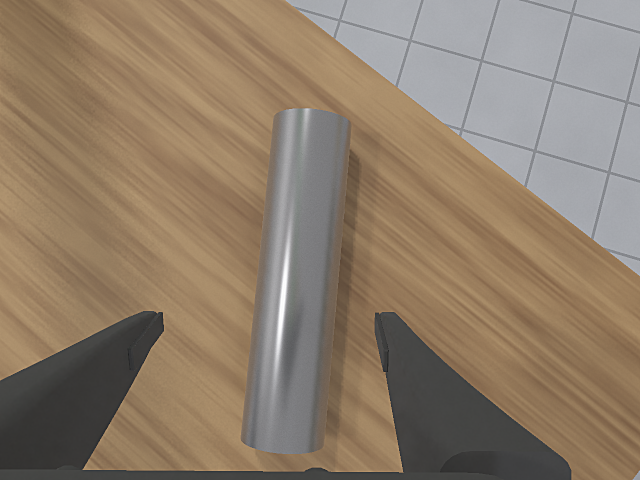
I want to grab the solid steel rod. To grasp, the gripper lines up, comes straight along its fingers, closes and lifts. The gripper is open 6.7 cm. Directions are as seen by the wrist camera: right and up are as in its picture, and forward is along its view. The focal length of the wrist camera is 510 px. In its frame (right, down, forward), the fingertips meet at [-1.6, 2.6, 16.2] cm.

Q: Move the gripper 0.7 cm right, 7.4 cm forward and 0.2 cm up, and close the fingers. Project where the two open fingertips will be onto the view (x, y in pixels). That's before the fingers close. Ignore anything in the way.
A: [228, 291] and [373, 291]

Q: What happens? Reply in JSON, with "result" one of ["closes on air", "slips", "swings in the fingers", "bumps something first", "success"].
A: {"result": "slips"}
